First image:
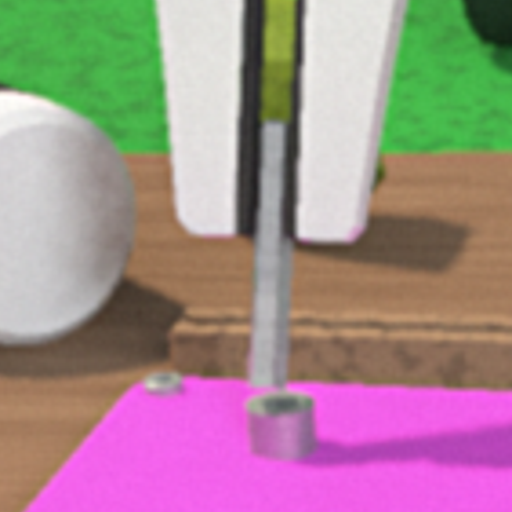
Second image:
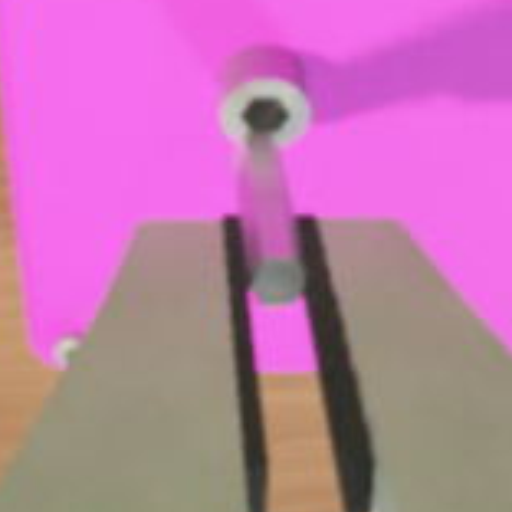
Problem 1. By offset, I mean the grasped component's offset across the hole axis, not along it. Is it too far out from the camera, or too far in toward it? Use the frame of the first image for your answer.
Too far in toward the camera, 2.1 mm.
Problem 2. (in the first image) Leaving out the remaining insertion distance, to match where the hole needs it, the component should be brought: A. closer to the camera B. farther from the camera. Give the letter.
B
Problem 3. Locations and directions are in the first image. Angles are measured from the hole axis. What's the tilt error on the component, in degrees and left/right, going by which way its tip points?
7° left
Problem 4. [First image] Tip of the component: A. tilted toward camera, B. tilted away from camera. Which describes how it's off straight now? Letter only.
A
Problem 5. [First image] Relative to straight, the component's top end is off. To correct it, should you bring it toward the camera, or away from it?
toward
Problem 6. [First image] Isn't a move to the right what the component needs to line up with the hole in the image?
Yes
